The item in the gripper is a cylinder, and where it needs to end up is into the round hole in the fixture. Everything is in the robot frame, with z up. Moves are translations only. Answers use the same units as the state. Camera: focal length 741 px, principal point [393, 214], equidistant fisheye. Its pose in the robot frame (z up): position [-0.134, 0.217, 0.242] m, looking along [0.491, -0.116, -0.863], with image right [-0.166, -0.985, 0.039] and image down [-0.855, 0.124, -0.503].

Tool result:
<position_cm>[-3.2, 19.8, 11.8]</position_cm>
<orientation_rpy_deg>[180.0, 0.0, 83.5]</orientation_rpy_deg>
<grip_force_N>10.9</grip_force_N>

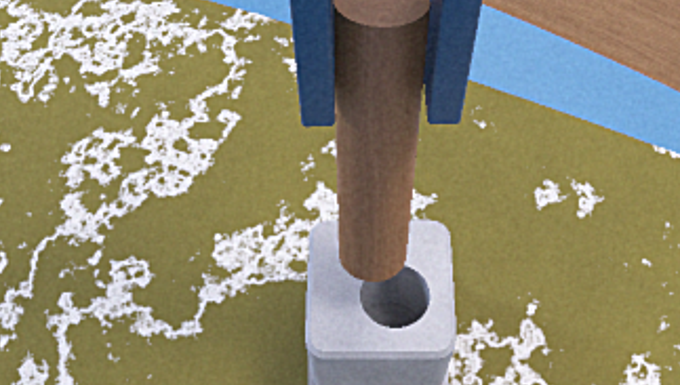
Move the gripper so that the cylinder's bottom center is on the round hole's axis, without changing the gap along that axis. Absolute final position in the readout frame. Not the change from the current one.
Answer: [-3.9, 19.2, 11.8]
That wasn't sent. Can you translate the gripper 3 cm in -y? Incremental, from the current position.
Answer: [0.0, -3.0, 0.0]
